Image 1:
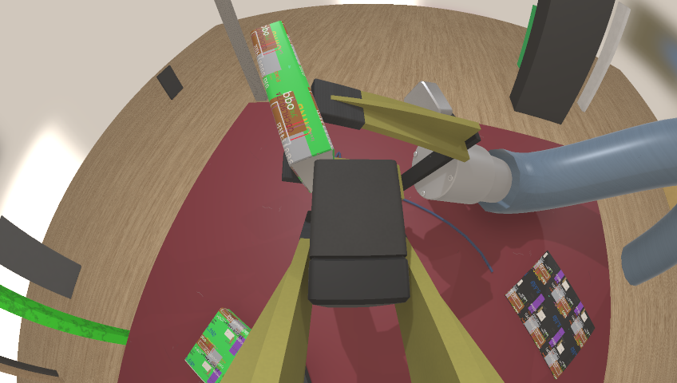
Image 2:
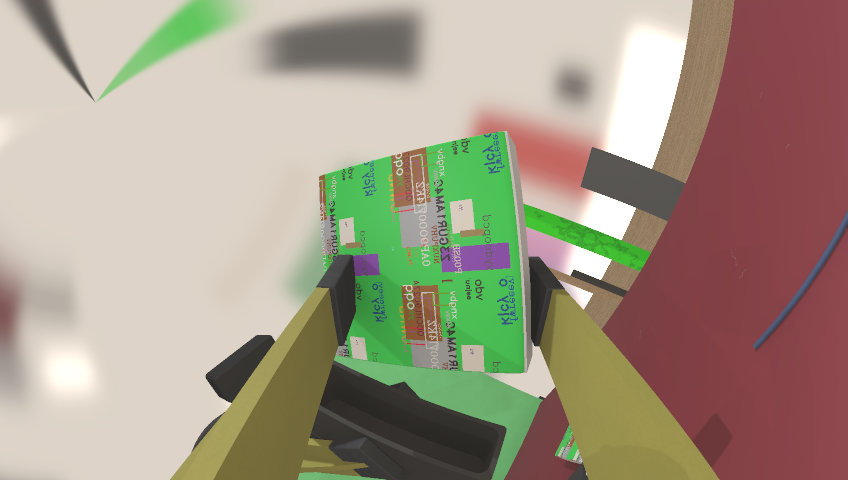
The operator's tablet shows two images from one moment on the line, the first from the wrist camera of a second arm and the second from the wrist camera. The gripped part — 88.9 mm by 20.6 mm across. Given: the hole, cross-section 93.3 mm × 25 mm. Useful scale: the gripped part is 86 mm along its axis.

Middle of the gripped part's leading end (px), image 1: [318, 177]
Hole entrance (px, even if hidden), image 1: [350, 213]
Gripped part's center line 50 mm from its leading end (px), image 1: [293, 107]
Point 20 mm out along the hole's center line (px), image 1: [349, 180]
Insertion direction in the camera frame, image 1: [0.00, 0.88, -0.47]
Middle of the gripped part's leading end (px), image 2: [424, 358]
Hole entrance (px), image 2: [394, 416]
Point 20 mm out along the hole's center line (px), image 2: [395, 391]
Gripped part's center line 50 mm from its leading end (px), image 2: [414, 242]
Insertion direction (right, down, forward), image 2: [-0.08, 0.91, 0.41]
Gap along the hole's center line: 24.7 mm
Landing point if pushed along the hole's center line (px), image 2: [420, 392]
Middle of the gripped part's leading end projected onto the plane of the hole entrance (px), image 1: [316, 216]
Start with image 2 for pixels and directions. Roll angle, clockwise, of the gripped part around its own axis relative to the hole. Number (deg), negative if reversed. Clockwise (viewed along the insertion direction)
3
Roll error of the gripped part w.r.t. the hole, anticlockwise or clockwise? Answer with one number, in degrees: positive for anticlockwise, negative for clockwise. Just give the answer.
-3
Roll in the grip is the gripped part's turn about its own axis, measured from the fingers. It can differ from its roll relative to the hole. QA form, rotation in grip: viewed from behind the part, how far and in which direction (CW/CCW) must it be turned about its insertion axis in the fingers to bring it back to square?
26° CCW
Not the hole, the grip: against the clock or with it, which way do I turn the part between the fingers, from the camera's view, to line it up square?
against
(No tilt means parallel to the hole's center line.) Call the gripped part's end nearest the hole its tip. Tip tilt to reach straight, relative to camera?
27° away from the camera.
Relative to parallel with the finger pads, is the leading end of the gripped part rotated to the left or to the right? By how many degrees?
Right, 6 deg
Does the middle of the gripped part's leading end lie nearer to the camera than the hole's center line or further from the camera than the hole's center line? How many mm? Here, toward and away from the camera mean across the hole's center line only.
Further, 15.4 mm
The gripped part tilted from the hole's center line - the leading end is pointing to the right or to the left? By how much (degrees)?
Right, 10 deg
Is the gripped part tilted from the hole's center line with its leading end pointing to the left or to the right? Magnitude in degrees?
Right, 10 deg
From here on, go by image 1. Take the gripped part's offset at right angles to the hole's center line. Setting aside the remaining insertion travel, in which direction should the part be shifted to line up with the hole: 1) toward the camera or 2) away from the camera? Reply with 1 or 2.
1
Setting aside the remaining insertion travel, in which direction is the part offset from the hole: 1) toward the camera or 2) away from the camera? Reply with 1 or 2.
2
